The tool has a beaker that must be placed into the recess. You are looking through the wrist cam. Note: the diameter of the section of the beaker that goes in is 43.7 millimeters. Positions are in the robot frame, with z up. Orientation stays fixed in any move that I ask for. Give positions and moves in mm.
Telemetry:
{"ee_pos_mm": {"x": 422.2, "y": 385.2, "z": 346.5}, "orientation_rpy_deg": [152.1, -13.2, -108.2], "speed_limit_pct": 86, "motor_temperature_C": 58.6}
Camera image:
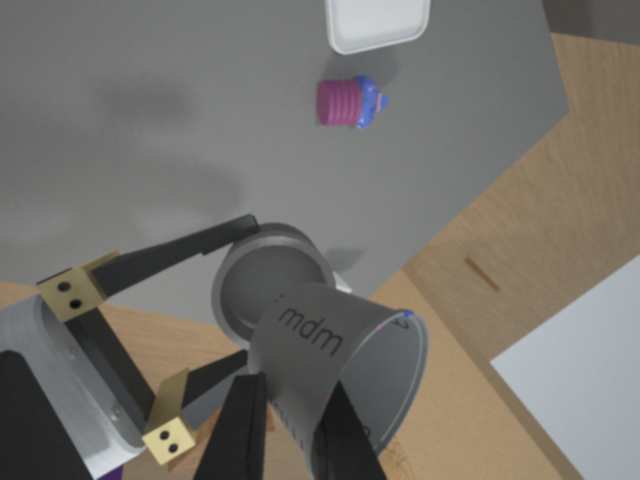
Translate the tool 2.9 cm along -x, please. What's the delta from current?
{"x": -29.0, "y": 0.0, "z": 0.0}
